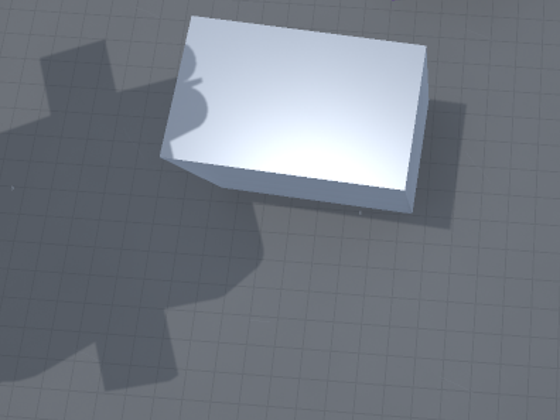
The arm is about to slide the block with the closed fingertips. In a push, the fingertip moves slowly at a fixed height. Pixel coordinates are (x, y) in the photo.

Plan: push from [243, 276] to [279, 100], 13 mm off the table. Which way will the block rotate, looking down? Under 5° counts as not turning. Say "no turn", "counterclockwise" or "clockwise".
clockwise
